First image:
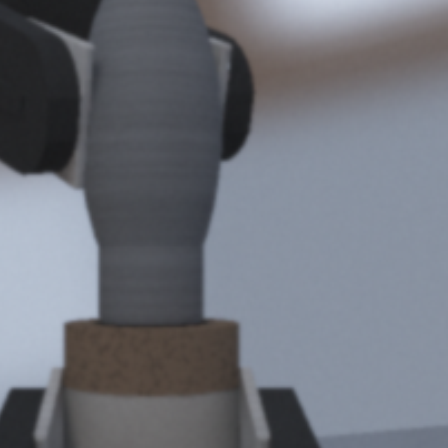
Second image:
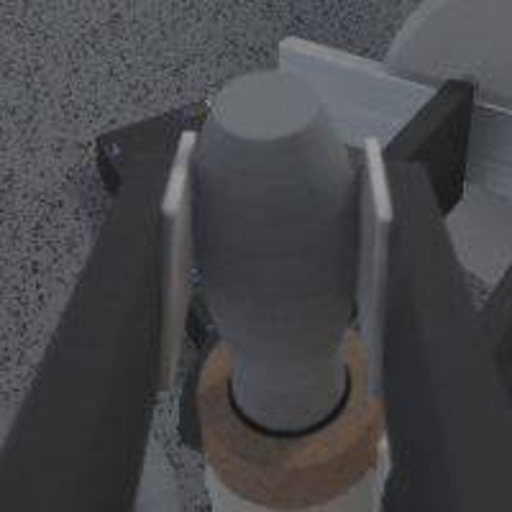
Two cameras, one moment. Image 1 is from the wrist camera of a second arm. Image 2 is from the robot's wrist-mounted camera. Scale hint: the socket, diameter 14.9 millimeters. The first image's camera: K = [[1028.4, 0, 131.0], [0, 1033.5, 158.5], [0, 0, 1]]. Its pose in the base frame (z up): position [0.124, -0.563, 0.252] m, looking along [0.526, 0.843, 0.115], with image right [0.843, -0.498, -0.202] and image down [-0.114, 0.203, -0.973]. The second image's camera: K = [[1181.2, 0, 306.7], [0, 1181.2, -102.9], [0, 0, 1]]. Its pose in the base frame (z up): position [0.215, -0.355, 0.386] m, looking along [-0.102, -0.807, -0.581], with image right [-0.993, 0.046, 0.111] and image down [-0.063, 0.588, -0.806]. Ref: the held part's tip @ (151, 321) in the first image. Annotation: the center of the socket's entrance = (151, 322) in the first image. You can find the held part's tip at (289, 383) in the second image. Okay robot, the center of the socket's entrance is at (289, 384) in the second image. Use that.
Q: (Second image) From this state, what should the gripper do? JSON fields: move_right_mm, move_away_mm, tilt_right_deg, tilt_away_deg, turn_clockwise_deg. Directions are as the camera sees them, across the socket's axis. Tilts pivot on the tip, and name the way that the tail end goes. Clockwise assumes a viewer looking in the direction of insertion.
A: {"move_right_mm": 0.0, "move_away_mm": 0.0, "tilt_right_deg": 0, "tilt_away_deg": 0, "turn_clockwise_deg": 0}
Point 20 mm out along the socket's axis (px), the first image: (150, 176)
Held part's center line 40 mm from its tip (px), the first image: (149, 31)
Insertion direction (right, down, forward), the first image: [0.00, 1.00, -0.08]
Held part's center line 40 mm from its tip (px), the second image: (269, 144)
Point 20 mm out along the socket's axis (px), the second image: (279, 272)
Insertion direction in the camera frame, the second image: [0.05, 0.88, 0.48]
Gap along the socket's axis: 0 mm
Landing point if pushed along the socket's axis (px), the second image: (289, 384)
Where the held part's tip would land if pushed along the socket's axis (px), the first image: (151, 322)
